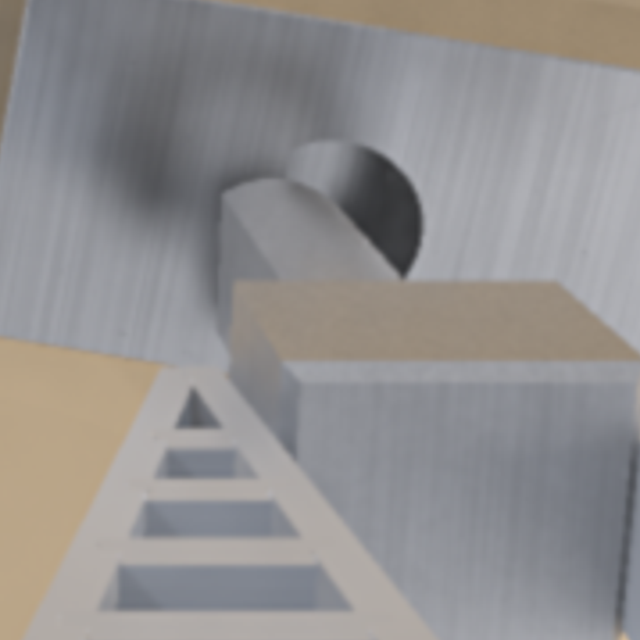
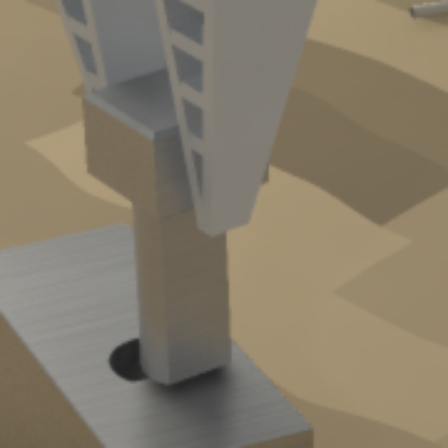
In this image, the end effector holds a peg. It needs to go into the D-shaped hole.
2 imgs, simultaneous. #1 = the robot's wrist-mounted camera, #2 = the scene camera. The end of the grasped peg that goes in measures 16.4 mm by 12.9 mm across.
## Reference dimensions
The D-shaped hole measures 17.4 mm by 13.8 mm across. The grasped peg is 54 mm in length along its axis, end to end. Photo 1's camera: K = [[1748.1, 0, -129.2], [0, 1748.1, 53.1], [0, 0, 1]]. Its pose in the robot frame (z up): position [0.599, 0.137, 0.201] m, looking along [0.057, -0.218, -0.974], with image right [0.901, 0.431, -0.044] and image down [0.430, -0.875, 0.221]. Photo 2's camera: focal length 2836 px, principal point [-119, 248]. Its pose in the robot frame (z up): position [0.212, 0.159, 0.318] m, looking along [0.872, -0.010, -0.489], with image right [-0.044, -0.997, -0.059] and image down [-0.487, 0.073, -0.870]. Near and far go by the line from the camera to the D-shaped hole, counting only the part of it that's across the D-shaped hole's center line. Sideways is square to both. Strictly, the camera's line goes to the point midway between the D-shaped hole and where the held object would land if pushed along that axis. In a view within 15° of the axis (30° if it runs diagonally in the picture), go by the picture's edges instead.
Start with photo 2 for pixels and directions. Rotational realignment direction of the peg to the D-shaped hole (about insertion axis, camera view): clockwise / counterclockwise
clockwise

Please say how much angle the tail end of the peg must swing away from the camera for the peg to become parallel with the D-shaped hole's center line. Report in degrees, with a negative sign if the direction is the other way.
-2

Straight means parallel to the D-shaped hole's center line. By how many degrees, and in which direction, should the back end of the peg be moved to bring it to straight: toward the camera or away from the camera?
2°, toward the camera

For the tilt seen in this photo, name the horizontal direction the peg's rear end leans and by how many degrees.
Left, 2°

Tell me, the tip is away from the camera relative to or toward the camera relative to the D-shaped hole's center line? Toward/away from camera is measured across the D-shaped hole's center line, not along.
toward

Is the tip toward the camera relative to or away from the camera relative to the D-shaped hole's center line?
toward

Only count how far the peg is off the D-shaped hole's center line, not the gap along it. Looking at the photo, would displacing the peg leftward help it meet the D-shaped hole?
Yes

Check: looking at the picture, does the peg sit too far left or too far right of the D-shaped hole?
Too far right
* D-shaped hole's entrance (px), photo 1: [329, 229]
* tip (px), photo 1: [269, 263]
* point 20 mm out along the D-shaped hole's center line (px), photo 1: [381, 307]
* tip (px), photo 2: [186, 363]
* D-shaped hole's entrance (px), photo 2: [155, 360]
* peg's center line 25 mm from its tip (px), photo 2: [180, 241]
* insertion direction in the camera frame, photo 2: [0.06, 0.87, 0.49]
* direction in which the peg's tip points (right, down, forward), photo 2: [0.09, 0.88, 0.46]
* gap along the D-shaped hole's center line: 0.001 m
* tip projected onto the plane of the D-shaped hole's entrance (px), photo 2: [186, 369]
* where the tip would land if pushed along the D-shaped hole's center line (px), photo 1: [266, 258]
